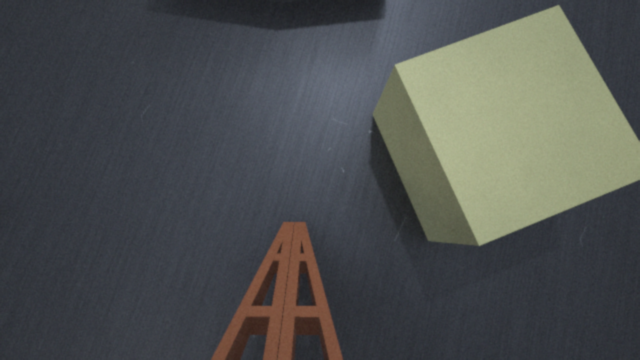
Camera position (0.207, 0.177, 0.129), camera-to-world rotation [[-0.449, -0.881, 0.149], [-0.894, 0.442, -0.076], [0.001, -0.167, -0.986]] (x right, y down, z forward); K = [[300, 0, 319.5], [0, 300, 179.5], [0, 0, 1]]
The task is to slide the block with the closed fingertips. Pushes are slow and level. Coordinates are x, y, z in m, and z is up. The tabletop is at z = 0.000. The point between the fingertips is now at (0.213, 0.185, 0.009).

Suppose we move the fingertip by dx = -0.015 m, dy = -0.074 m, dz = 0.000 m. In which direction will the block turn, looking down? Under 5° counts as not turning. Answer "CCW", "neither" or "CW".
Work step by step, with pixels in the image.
The push goes from (294, 225) to (473, 176).
In the image, it goes mostly right.
The center of mass is at (485, 137). Projected to the push's height, it's at (470, 146).
The push's line passes below the center of mass.
Pushing right, below the center of mass, turns it counterclockwise.
Answer: CCW

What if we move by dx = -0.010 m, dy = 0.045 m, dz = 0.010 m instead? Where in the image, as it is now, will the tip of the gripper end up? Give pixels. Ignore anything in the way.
(187, 311)
